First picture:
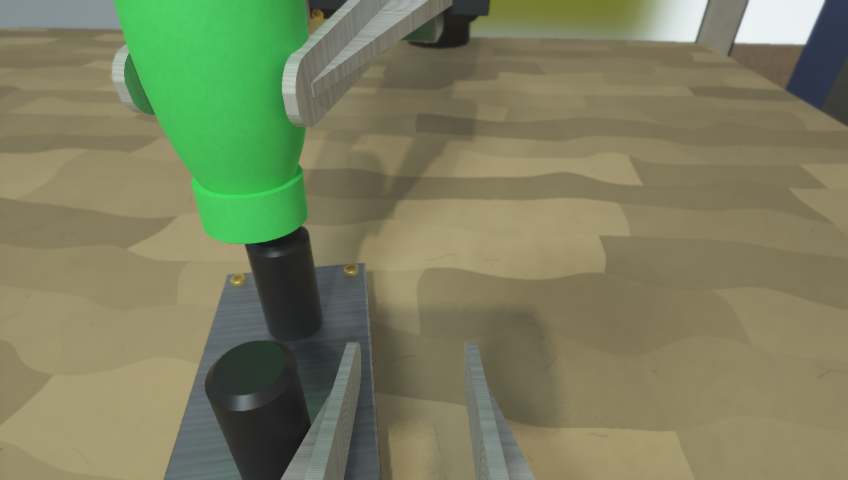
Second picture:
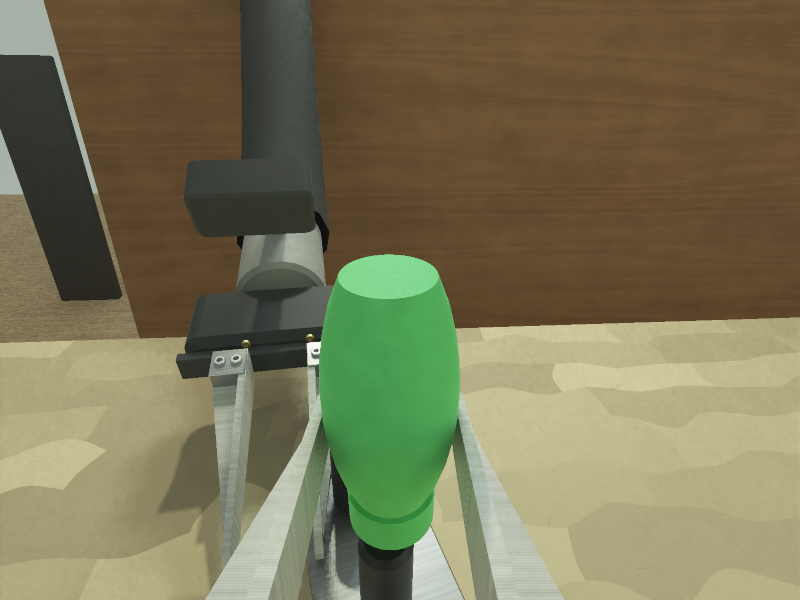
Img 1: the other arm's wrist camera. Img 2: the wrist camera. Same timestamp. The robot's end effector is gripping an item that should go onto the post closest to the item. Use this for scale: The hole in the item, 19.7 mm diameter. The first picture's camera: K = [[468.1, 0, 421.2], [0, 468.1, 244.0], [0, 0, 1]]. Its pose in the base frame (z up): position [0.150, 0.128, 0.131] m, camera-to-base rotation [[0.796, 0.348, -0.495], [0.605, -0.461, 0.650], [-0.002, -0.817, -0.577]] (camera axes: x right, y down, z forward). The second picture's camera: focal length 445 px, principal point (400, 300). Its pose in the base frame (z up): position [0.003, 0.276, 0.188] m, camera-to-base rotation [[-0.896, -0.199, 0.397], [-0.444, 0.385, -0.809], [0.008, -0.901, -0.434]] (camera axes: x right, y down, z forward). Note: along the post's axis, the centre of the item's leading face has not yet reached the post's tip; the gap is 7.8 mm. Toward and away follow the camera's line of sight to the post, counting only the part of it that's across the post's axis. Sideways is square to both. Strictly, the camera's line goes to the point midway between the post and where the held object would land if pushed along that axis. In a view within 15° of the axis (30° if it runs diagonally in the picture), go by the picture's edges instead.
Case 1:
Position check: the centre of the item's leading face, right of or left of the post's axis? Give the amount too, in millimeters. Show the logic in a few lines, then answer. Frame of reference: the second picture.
Leading end at (391, 509), post at (385, 539)
Gap along the axis ≈ 7.8 mm
Pushed straight on, it lands at (391, 526)
Its miss has a component of 5.8 px right
Scale that way ≈ 3.04 px/mm
Offset = 5.8 / 3.04 = 1.9 mm
Answer: Right, 1.9 mm
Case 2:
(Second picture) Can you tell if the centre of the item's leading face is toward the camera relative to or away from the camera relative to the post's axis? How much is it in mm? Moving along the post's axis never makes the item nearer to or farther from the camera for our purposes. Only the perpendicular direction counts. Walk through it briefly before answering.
The second picture: leading end at (391, 509), post at (385, 539)
The first picture: leading end at (257, 218), post at (276, 233)
Let g be the gap along the axis, d the offset away from the second picture's camera, and s the offset to the right in the second picture
s ≈ 1.9 mm
In the second picture it looks 8.5 mm out along the axis: 0.59 g + 0.81 d - 0.01 s = 8.5
In the first picture it looks 4.9 mm out along the axis: 0.85 g - 0.46 d + 0.27 s = 4.9
Solving: g = 7.8 mm, d = 4.8 mm
Answer: Away, 4.8 mm
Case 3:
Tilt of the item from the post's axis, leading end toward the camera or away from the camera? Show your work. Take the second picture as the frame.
If it were straight, the item would be seen about 39° from end-on
It's seen about 35° from end-on
Its rear end leans 39 - 35 = 4° toward the camera, so its leading end points away from the camera
Answer: Away
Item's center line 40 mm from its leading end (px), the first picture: (227, 63)
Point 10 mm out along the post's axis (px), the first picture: (269, 203)
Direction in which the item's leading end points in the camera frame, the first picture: [-0.02, 0.85, 0.53]
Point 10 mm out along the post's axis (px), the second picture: (385, 518)
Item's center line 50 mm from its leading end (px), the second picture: (389, 391)
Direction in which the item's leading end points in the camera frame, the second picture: [0.00, 0.87, 0.49]
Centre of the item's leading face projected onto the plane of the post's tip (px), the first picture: (262, 241)
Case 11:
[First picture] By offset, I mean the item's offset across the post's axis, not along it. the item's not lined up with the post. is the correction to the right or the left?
to the right
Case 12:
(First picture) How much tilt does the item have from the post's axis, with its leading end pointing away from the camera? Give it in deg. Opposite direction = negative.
-3
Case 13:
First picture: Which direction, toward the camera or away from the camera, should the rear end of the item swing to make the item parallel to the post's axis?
Toward
